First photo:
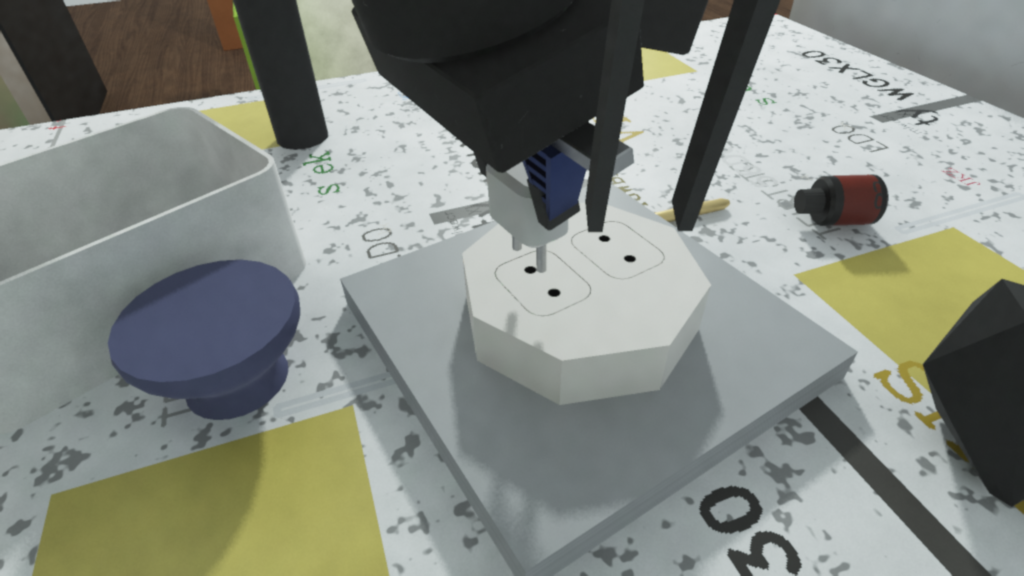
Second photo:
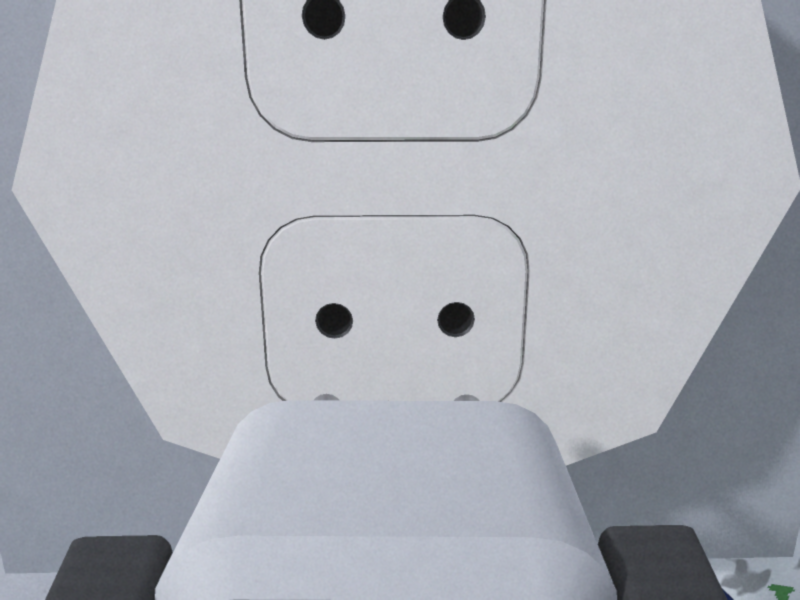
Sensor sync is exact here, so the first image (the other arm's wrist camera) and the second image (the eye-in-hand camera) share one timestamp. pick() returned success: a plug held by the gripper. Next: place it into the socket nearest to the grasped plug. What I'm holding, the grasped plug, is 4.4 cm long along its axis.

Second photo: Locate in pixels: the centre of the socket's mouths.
x=395, y=320

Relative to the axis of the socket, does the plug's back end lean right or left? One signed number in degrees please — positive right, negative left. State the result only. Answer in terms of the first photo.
-1

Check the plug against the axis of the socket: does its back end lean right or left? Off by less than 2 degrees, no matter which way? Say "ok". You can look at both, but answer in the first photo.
ok

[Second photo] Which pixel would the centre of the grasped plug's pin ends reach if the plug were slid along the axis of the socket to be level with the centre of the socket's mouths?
x=394, y=361

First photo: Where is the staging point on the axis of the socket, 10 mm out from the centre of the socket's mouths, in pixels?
x=542, y=263

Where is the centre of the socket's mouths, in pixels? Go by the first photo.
x=542, y=281

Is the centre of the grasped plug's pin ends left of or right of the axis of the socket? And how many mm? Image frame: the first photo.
5.8 mm left

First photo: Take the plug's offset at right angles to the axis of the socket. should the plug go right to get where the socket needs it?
yes

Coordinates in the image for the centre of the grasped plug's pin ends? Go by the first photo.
x=529, y=259

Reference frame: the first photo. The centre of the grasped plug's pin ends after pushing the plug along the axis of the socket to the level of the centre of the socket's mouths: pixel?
x=529, y=286

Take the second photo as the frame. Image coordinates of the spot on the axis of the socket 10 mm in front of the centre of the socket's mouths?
x=396, y=344

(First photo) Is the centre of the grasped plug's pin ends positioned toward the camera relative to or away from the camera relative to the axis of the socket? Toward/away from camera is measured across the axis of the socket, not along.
Toward

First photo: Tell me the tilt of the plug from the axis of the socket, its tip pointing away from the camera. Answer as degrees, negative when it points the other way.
-2

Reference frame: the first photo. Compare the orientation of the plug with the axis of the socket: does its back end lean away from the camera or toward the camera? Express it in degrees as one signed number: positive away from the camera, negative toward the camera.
+2

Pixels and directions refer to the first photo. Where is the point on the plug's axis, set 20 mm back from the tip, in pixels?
x=527, y=220

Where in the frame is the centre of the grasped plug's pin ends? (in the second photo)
x=396, y=406

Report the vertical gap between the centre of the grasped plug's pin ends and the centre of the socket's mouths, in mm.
15.5
